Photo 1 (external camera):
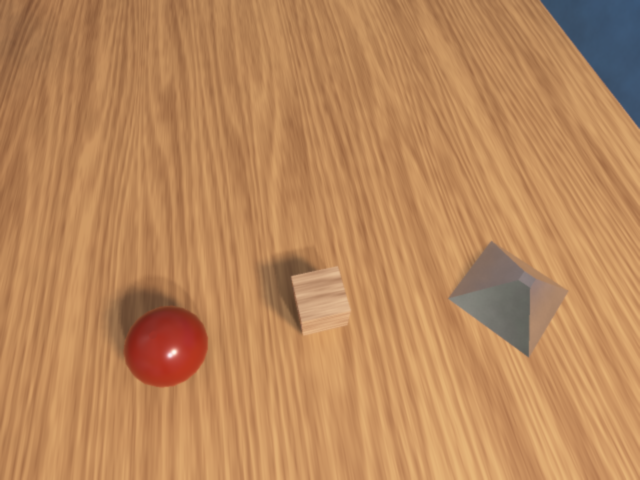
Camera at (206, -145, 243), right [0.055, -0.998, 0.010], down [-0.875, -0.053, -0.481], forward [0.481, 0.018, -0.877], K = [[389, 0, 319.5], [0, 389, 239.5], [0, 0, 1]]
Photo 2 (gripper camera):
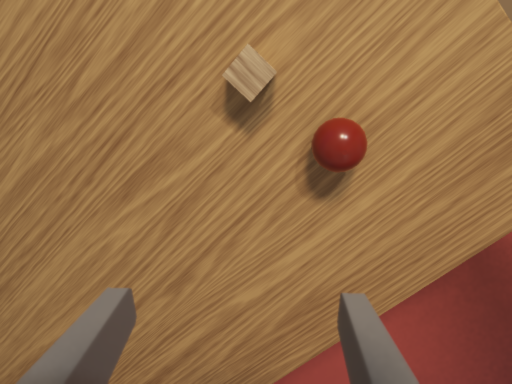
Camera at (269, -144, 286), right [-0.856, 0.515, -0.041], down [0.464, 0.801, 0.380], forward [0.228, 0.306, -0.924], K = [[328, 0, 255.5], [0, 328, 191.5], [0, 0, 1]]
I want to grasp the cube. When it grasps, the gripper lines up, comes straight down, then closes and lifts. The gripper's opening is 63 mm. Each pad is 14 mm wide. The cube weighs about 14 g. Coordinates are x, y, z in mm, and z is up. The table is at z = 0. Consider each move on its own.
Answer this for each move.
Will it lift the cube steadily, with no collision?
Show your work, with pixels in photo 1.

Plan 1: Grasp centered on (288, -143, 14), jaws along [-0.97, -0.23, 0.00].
Open fingertips: (311, 256) and (329, 352)
Their height above the table: 14 mm
Way in: clear.
The fingers overlap it by 15 mm from their tips.
Width at the pads: 29 mm
Once gripped, the pads press on it head-on.
Weight: about 14 g
Center of mass: (320, 301), 0 mm horizontally from the middle of where it's gripped
The pads can hold that.
Answer: Yes.

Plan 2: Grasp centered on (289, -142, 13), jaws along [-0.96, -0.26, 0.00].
Open fingertips: (309, 257) and (331, 352)
Their height above the table: 13 mm
Way in: clear.
The fingers overlap it by 16 mm from their tips.
Width at the pads: 28 mm
Once gripped, the pads press on it head-on.
Weight: about 14 g
Center of mass: (320, 301), 0 mm horizontally from the middle of where it's gripped
The pads can hold that.
Answer: Yes.

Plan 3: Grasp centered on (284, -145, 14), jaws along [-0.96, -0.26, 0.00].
Open fingertips: (313, 262) and (336, 359)
Their height above the table: 14 mm
Way in: clear.
The fingers overlap it by 14 mm from their tips.
Width at the pads: 29 mm
Once gripped, the pads press on it head-on.
Weight: about 14 g
Center of mass: (320, 301), 1 mm horizontally from the middle of where it's gripped
The pads can hold that.
Answer: Yes.

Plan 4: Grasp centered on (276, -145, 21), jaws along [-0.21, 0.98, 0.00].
Open fingertips: (270, 326) and (376, 310)
Their height above the table: 21 mm
Way in: clear.
The fingers overlap it by 8 mm from their tips.
Width at the pads: 29 mm
Once gripped, the pads press on it head-on.
Weight: about 14 g
Center of mass: (320, 301), 12 mm horizontally from the middle of where it's gripped
The pads can hold that.
Answer: Yes.

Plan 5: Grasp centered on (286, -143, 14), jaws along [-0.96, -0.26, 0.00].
Open fingertips: (310, 261) and (332, 357)
Their height above the table: 14 mm
Way in: clear.
The fingers overlap it by 15 mm from their tips.
Width at the pads: 28 mm
Once gripped, the pads press on it head-on.
Weight: about 14 g
Center of mass: (320, 301), 0 mm horizontally from the middle of where it's gripped
The pads can hold that.
Answer: Yes.

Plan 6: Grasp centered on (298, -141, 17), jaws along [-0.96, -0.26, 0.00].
Open fingertips: (309, 241) and (330, 334)
Their height above the table: 17 mm
Way in: clear.
The fingers overlap it by 12 mm from their tips.
Width at the pads: 28 mm
Once gripped, the pads press on it head-on.
Weight: about 14 g
Center of mass: (320, 301), 1 mm horizontally from the middle of where it's gripped
The pads can hold that.
Answer: Yes.
